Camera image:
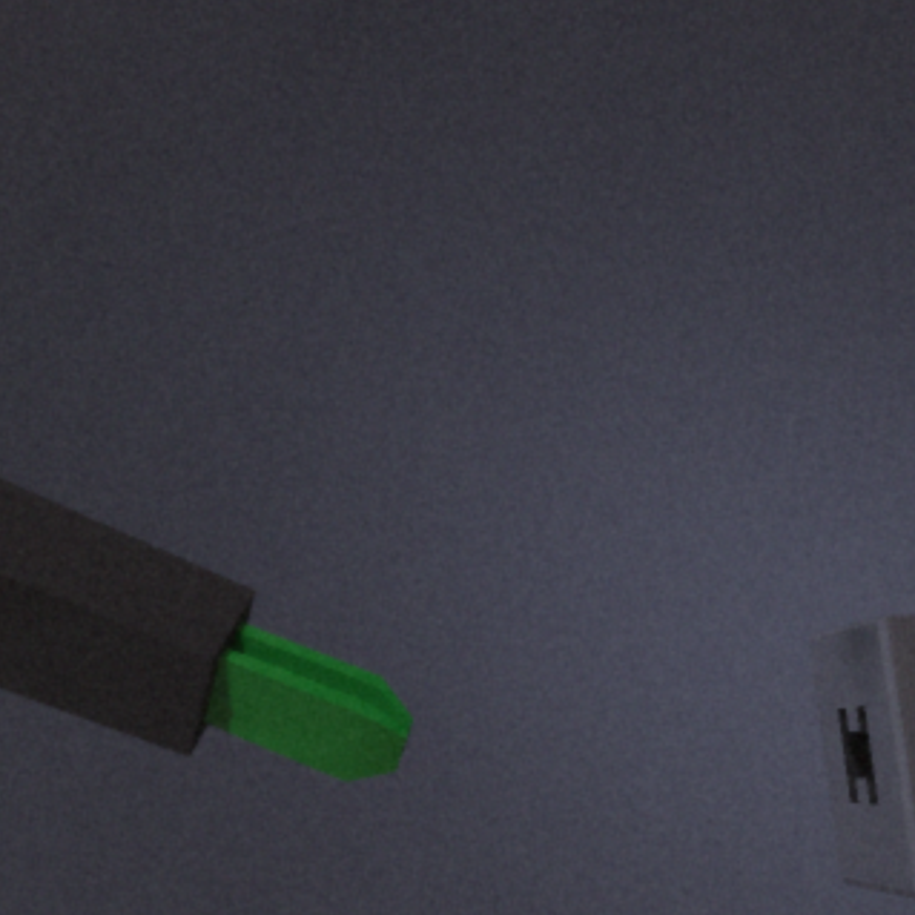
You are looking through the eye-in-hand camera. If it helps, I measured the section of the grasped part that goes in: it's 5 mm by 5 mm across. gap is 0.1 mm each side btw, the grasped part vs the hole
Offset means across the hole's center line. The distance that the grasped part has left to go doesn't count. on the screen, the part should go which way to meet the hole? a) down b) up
b
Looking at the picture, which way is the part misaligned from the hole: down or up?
Down
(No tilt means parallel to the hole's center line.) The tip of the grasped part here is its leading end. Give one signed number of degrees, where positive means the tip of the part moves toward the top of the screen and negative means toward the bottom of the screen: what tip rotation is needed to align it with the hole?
20.0
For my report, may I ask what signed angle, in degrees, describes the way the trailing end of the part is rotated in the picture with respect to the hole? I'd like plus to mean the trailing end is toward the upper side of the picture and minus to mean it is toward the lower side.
+20.0°
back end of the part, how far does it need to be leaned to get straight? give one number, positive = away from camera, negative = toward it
-5.0°
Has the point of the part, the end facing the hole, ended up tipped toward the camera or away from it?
Toward the camera
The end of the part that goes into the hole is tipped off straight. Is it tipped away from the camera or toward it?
toward
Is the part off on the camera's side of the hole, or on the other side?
the other side
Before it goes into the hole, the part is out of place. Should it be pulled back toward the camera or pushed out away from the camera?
Pulled back
